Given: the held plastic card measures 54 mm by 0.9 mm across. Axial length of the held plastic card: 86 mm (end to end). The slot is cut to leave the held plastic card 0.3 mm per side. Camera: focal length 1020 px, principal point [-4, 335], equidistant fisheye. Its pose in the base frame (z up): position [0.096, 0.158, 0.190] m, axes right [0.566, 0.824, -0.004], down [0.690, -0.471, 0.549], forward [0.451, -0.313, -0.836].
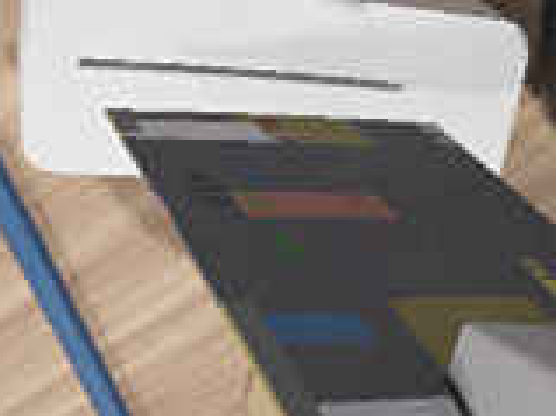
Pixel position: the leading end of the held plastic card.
[280, 116]

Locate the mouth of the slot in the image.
[247, 73]

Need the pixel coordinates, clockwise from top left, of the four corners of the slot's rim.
[85, 58], [399, 83], [397, 91], [84, 67]

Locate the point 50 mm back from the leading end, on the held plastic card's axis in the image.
[442, 290]

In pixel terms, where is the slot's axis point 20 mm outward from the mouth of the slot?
[277, 118]

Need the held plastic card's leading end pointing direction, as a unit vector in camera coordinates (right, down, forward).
[-0.13, -0.55, 0.83]

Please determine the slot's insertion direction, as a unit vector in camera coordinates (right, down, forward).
[0.00, -0.55, 0.84]

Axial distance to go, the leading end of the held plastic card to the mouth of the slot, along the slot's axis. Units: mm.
15.3 mm

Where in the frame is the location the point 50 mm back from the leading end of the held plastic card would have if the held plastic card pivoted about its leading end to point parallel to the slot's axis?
[390, 288]

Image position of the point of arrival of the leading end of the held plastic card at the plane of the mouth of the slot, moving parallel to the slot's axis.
[257, 82]

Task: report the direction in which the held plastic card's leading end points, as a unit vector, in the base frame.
[-0.08, -0.10, -0.99]

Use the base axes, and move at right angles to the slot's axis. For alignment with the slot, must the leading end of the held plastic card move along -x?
Yes

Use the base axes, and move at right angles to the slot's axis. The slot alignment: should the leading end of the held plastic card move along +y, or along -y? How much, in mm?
-y, 0.6 mm

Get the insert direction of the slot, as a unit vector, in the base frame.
[0.00, 0.00, -1.00]

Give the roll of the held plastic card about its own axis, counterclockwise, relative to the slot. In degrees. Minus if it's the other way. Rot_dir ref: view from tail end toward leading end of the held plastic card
-0.9

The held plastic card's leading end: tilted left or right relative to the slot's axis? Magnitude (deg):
Left, 7.5 degrees

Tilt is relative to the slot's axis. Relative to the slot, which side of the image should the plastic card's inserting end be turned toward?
Right

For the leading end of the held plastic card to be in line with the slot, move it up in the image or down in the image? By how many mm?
Up, 1.5 mm
